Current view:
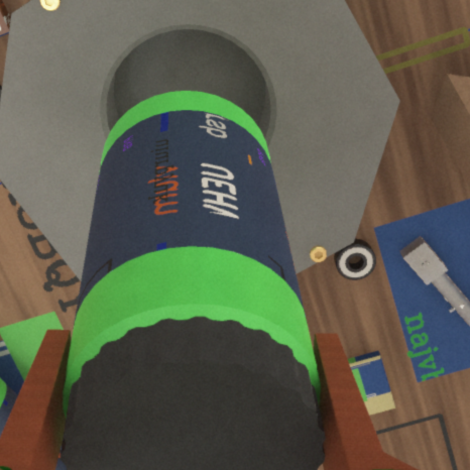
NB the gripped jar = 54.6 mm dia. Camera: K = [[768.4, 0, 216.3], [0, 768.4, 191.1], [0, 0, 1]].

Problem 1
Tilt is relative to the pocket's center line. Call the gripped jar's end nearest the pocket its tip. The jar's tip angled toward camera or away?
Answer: toward

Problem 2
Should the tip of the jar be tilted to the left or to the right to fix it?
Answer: The tip should be tilted to the right.

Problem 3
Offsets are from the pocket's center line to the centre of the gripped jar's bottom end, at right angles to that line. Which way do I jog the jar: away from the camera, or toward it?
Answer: toward

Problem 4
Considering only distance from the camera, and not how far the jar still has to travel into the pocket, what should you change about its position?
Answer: Move it closer to the camera
